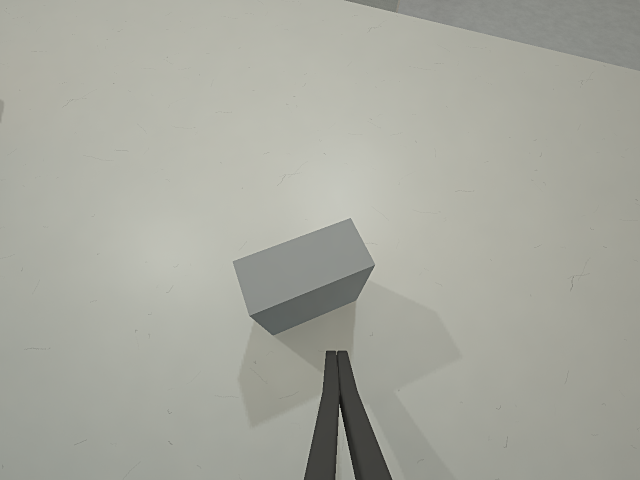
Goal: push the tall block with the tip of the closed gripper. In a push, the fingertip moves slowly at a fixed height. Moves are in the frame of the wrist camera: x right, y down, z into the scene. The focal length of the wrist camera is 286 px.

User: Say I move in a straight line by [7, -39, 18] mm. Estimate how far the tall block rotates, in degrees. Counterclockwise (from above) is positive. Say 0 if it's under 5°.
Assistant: 21
